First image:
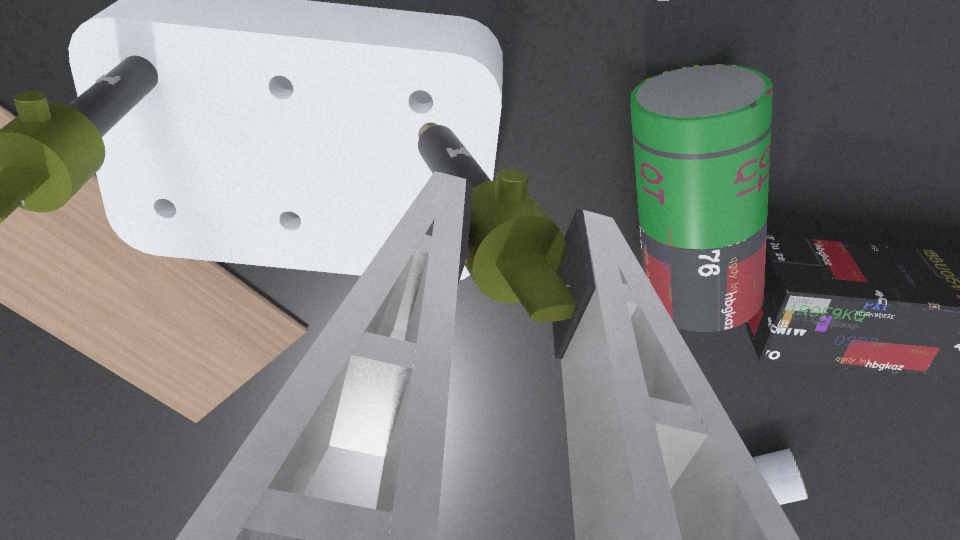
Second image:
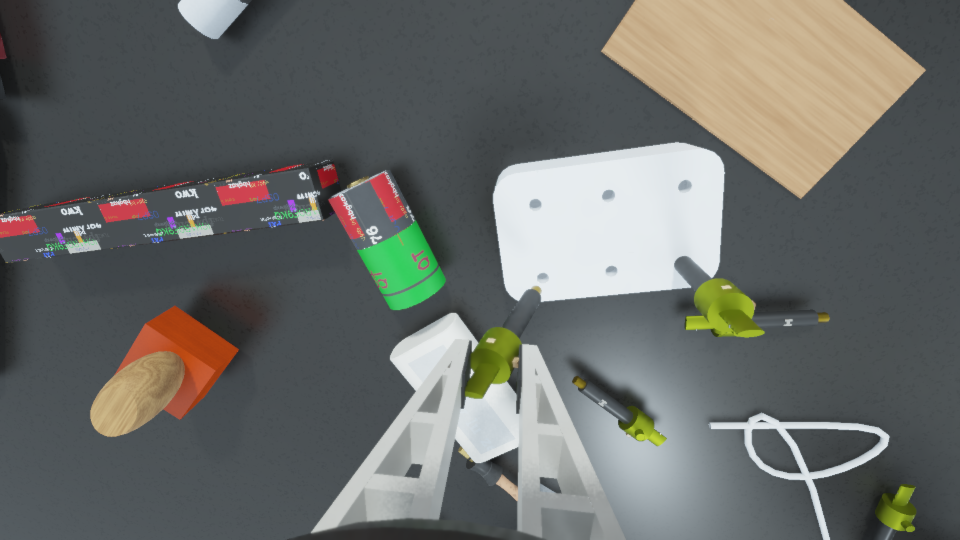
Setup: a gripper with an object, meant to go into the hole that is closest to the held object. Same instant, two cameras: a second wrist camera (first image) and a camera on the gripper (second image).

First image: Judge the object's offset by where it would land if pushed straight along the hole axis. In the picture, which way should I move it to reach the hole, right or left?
left
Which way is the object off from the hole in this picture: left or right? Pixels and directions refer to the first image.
right
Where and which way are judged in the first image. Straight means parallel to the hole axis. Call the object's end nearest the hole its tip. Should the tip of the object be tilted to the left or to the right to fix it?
The tip should be tilted to the right.
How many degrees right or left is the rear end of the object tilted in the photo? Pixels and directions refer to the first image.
19° right.
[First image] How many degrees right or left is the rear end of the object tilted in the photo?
19° right.
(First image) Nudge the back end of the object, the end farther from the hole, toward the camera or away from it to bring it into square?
Away from it
